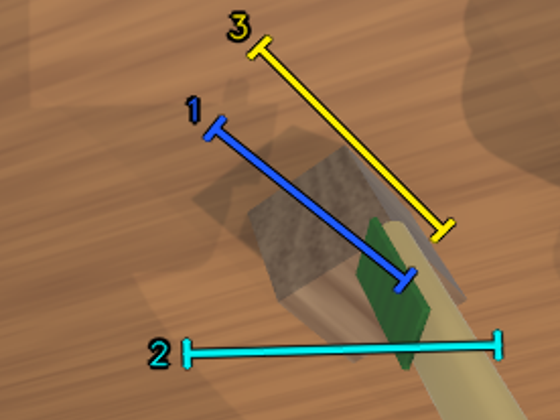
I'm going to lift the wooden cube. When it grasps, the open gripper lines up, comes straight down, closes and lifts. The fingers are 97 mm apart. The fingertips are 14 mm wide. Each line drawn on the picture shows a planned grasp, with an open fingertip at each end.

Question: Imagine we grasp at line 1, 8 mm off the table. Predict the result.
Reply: It's held firmly, and lifts cleanly.
